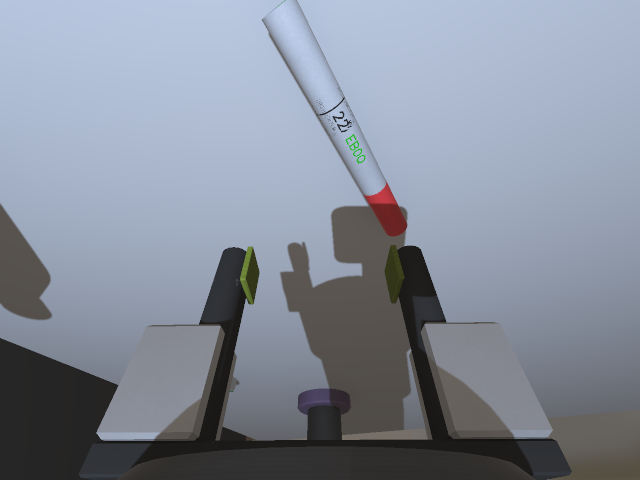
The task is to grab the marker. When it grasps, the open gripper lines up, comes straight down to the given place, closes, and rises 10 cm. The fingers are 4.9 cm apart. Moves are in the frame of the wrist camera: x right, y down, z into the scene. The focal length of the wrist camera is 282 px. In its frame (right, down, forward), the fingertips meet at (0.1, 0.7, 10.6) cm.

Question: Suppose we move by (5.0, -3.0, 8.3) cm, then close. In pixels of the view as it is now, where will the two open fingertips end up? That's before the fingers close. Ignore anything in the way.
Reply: (358, 206) and (431, 206)

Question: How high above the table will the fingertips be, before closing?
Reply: 0.6 cm

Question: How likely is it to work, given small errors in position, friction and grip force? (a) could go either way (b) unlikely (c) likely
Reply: c

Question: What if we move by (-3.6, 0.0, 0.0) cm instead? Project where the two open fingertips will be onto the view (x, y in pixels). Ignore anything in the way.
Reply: (160, 259) and (290, 258)

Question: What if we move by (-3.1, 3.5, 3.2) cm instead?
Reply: (208, 327) and (308, 326)

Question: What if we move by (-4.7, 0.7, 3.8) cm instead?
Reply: (181, 268) and (277, 267)

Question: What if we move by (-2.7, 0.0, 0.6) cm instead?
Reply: (191, 258) and (314, 257)
